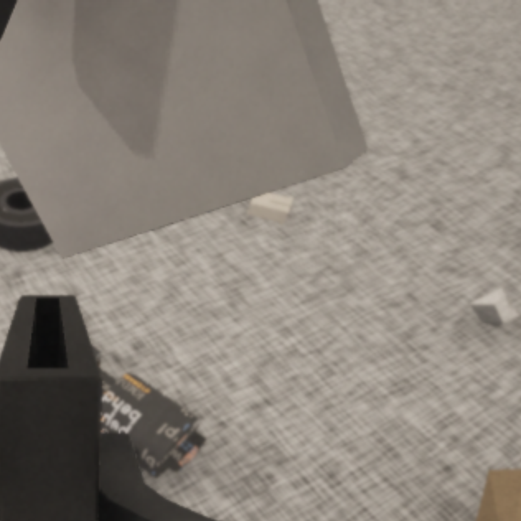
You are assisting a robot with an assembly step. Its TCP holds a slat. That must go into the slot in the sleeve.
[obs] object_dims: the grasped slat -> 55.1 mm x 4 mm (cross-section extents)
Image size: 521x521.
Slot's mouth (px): (47, 322)
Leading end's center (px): (169, 221)
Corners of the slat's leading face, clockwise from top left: (62, 259), (78, 248), (368, 150), (346, 169)
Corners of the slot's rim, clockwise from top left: (36, 297), (59, 297), (68, 368), (27, 368)
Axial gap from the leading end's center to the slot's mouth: 16 mm
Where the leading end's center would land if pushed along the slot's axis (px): (162, 334)

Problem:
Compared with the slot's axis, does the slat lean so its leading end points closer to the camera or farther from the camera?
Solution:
Farther

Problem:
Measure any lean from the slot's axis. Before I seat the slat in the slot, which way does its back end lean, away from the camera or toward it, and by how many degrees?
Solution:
Toward the camera, by 6 degrees.

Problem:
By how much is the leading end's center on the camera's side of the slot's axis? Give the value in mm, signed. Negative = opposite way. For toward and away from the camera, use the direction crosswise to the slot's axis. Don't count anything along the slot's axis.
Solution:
7

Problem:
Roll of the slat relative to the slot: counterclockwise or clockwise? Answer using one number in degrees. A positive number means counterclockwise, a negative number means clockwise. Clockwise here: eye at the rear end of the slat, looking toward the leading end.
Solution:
31

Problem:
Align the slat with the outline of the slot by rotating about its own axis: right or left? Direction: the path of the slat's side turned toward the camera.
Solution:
Left

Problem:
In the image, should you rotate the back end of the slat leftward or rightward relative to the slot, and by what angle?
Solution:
Rightward, 29°

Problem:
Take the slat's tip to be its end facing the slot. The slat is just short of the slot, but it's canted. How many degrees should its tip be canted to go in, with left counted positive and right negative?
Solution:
+29°

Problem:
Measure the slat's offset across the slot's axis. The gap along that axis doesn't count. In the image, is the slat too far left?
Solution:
No

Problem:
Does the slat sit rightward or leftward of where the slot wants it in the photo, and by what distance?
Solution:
Rightward, 18 mm
